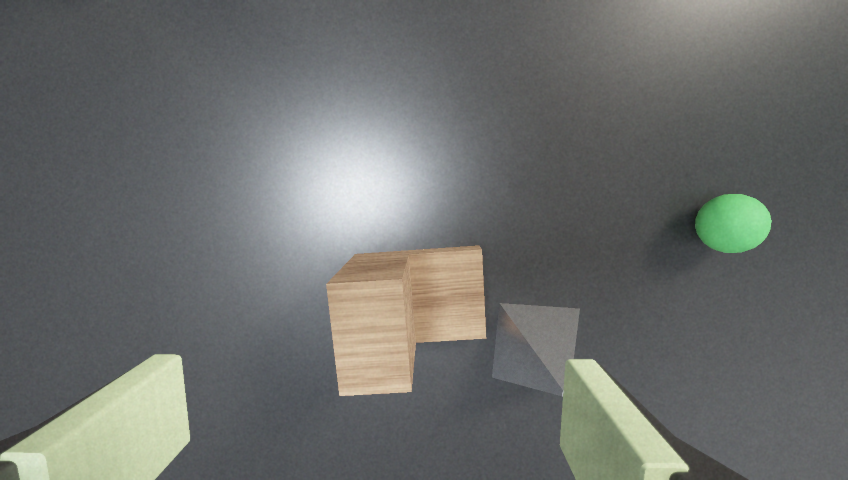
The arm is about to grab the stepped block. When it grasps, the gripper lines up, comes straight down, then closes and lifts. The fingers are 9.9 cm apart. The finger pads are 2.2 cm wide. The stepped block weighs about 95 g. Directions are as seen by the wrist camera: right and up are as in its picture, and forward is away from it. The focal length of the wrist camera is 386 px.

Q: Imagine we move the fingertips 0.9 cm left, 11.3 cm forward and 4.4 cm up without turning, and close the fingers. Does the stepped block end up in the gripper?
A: No

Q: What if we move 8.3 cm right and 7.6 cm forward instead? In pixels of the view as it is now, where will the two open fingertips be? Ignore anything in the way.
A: (467, 331) and (684, 333)

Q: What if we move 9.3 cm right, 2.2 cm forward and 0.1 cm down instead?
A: (516, 372) and (827, 376)
